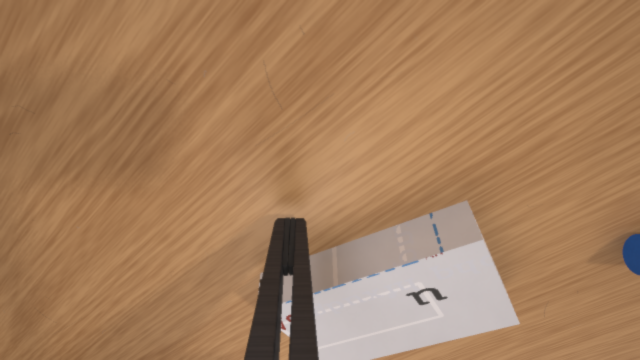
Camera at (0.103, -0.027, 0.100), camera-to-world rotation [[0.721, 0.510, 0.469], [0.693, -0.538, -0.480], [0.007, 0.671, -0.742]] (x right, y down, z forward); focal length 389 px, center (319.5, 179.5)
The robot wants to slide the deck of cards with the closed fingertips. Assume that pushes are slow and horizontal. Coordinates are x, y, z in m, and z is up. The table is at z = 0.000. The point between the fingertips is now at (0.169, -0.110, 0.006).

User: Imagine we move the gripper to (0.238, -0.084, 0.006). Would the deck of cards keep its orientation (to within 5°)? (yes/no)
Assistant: no
